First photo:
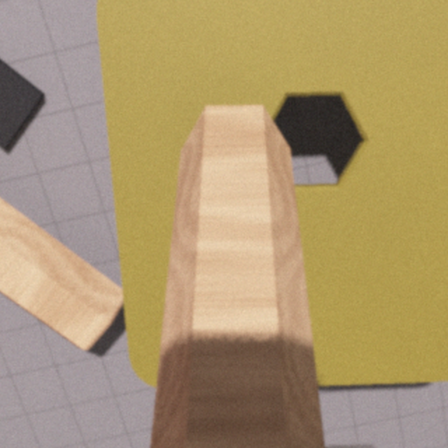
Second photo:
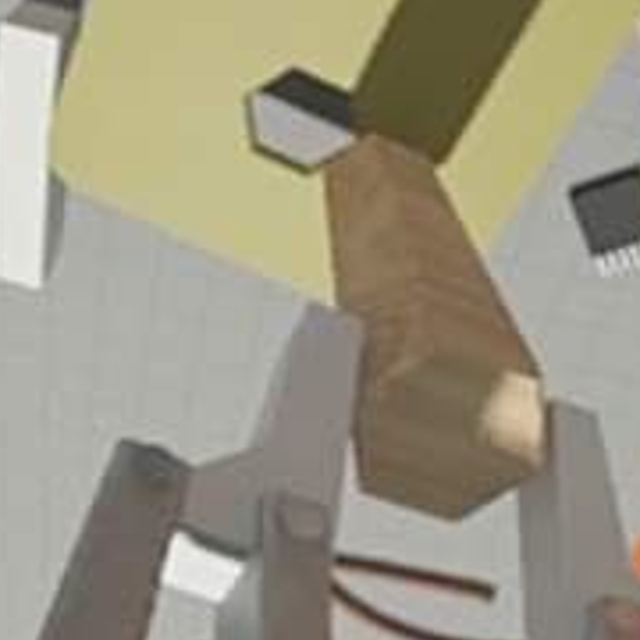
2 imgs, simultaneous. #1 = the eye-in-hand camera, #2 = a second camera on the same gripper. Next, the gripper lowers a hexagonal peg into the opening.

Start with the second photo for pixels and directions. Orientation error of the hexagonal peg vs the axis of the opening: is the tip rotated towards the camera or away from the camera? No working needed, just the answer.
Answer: Away

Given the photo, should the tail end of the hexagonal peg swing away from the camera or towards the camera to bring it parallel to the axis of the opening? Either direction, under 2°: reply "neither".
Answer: Away

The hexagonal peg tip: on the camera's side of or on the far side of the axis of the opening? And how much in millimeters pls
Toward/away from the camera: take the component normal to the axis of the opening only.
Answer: Far side, 6 mm

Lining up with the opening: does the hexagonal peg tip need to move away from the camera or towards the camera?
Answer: Towards

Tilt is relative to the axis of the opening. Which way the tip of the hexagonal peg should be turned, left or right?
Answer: It should be turned to the right.

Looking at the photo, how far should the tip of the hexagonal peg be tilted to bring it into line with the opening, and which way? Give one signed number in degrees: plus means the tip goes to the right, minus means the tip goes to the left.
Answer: 5°
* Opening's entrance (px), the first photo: (313, 142)
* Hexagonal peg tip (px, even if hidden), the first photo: (235, 147)
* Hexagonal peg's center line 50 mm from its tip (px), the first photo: (236, 269)
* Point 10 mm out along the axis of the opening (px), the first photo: (317, 150)
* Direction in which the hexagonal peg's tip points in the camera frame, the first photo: [-0.02, -0.67, 0.74]
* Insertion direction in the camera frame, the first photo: [-0.03, -0.40, 0.91]
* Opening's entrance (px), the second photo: (300, 122)
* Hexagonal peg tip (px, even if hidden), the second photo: (376, 190)
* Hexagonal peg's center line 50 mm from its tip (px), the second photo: (399, 267)
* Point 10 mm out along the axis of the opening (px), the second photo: (294, 143)
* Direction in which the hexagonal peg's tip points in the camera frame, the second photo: [-0.16, -0.19, 0.97]
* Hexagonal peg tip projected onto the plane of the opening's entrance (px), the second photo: (380, 165)
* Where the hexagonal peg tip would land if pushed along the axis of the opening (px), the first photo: (234, 139)
